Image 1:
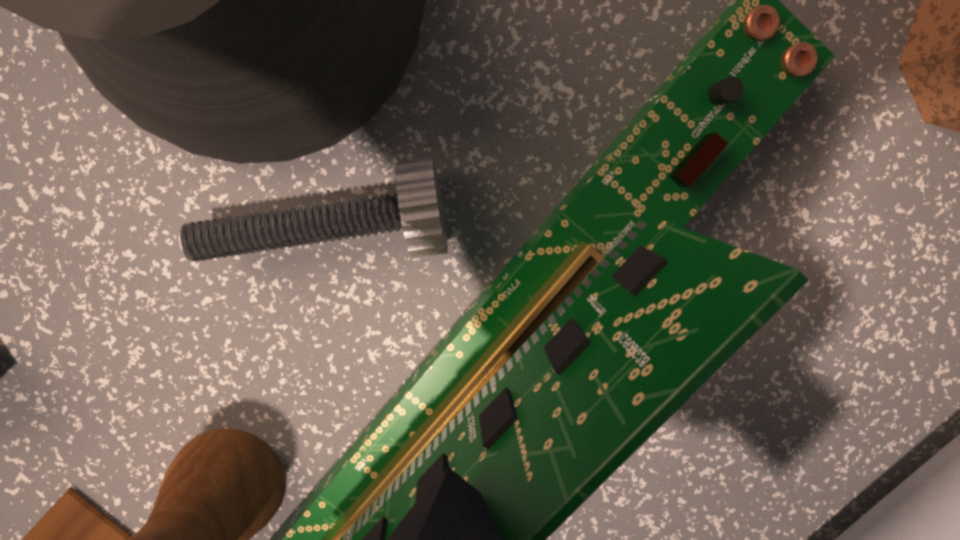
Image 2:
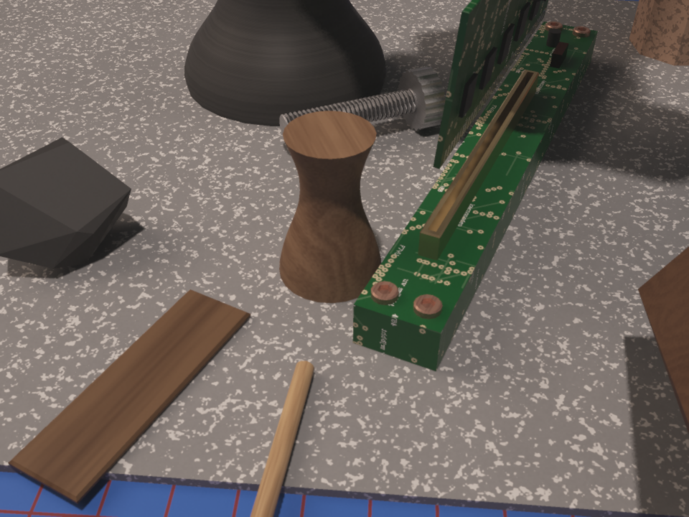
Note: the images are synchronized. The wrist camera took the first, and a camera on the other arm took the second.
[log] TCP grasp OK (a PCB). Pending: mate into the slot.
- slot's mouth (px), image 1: (439, 435)
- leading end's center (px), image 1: (461, 415)
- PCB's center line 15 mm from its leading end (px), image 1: (464, 466)
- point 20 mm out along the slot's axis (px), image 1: (433, 492)
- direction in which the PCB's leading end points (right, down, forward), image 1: [-0.06, -0.23, 0.97]
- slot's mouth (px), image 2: (488, 139)
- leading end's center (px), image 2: (496, 82)
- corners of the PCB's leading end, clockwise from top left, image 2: (536, 19), (541, 20), (442, 164), (436, 162)
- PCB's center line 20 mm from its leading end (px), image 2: (512, 12)
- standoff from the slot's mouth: 11.8 mm
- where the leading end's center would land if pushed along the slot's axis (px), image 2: (490, 120)
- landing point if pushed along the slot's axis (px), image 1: (462, 389)

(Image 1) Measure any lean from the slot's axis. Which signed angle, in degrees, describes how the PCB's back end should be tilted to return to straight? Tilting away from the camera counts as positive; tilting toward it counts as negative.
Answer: -5°

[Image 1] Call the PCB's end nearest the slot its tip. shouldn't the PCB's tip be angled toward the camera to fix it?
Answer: no

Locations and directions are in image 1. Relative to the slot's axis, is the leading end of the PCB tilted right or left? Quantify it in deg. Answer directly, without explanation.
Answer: left, 2°

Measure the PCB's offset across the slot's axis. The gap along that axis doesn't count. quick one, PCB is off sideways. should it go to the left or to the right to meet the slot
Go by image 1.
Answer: to the left

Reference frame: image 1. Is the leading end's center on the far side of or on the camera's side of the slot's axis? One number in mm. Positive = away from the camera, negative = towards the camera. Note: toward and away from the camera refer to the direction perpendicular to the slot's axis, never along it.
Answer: -9.4

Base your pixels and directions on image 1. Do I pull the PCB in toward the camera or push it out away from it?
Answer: Push it out away from the camera, 9.4 mm.

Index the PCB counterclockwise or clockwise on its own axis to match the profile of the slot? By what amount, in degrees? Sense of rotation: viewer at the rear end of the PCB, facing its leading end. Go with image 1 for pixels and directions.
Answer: counterclockwise, 1°

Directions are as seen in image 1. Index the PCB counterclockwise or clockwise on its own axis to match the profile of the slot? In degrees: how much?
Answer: counterclockwise, 1°
